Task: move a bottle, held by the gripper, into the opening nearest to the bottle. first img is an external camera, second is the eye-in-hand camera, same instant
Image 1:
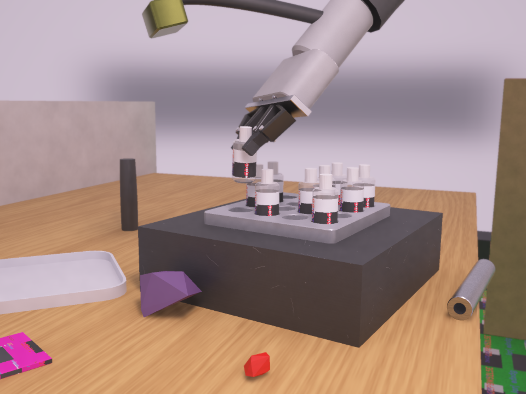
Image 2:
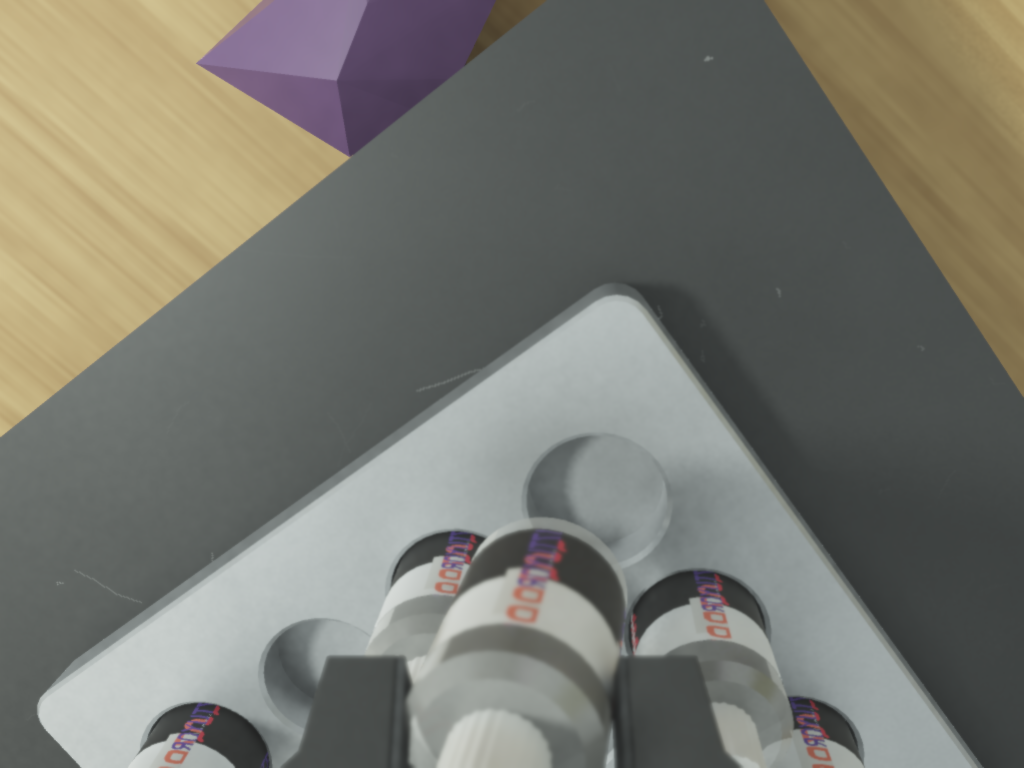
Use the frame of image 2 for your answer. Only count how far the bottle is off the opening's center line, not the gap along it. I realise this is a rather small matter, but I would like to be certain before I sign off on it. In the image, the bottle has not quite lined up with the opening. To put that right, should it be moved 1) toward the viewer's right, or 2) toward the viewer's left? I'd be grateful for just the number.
1

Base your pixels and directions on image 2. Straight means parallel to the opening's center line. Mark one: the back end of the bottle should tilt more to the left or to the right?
right

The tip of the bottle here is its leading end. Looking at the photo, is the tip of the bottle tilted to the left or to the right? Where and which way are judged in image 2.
To the right.
